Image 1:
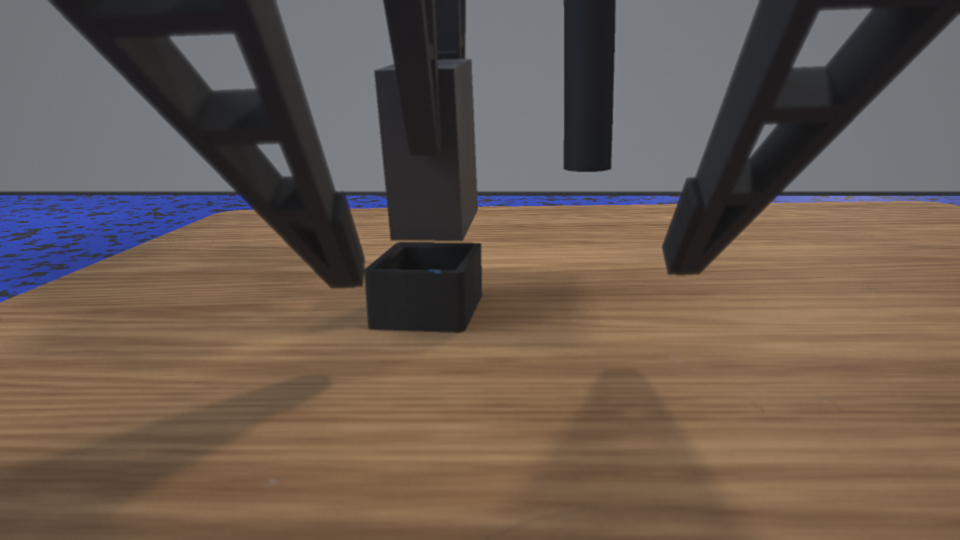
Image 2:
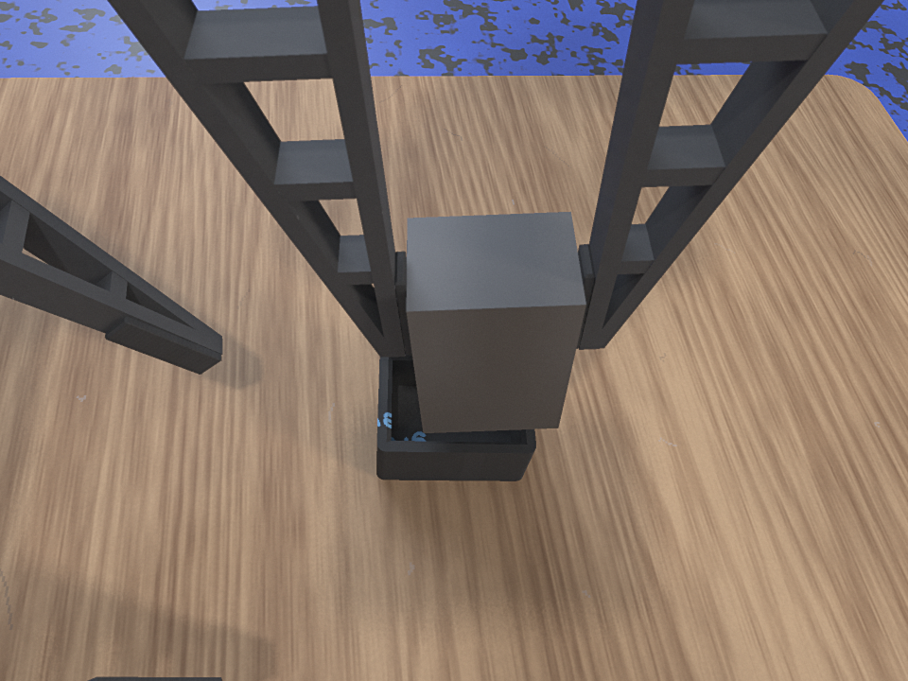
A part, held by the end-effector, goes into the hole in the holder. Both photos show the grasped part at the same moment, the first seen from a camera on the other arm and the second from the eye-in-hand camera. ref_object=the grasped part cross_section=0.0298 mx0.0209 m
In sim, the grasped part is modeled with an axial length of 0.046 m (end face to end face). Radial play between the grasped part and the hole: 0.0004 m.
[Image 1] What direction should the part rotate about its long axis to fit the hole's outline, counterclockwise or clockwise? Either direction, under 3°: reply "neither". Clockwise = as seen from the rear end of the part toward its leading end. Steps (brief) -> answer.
Across its leading end, its midline runs from (403, 224) to (471, 224)
Matched to the hole, that would run from (403, 224) to (471, 224)
So it's rolled about 0°
Answer: neither
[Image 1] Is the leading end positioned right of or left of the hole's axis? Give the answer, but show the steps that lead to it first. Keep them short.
Leading end at (437, 224), hole at (427, 255)
Gap along the axis ≈ 8.3 mm
Pushed straight in, it lands at (437, 250)
Its miss has a component of 11.1 px right
Scale that way ≈ 3.33 px/mm
Offset = 11.1 / 3.33 = 3.3 mm
Answer: Right
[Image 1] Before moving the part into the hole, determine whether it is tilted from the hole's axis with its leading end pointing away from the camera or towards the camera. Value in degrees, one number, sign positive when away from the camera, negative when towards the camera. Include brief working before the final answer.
If it were straight, the part would be seen about 79° from end-on
It's seen about 72° from end-on
Its rear end leans 79 - 72 = 7° towards the camera, so its leading end points away from the camera
Answer: 7
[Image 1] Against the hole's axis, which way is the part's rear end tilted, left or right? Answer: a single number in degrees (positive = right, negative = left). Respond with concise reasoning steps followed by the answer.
Leading end at (437, 224)
10 mm back along its center line: (434, 192)
If it were straight, that would be at (435, 191)
The difference has a component of 1.0 px left
At about 3.37 px/mm, that's 1.0 / 3.37 = 0.3 mm
Its rear end leans asin(0.3 / 10) = 2° that way, so its leading end points right
Answer: -2
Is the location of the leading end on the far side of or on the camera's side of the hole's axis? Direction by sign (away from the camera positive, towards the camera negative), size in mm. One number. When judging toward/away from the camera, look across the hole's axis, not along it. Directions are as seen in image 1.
5.9
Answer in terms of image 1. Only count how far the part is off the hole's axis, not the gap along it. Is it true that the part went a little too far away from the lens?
Yes
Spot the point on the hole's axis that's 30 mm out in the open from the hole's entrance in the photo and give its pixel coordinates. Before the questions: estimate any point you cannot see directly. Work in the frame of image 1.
(422, 153)
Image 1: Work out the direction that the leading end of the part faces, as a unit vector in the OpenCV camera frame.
[0.04, 0.93, 0.37]
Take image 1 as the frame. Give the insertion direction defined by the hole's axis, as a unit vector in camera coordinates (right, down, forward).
[0.02, 0.97, 0.26]
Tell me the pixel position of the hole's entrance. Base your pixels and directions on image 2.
(455, 398)
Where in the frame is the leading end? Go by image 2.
(488, 389)
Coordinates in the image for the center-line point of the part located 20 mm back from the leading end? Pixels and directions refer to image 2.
(489, 341)
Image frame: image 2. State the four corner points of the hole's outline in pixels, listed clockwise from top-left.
(392, 358), (515, 361), (522, 440), (390, 438)
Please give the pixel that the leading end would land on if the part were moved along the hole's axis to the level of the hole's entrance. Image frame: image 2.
(483, 406)
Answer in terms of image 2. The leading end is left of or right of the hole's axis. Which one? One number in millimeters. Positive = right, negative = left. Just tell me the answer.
6.8
